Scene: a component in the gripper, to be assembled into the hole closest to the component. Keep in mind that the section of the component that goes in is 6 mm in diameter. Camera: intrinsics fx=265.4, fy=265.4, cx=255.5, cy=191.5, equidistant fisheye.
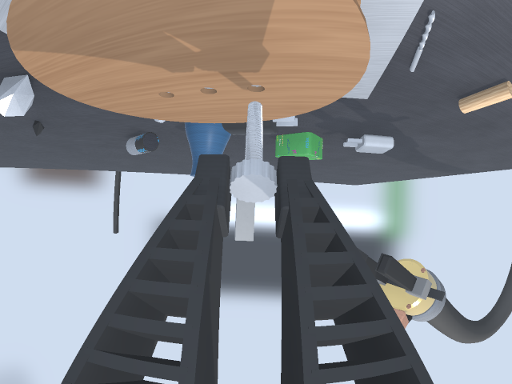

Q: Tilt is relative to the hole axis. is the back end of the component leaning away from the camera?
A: no
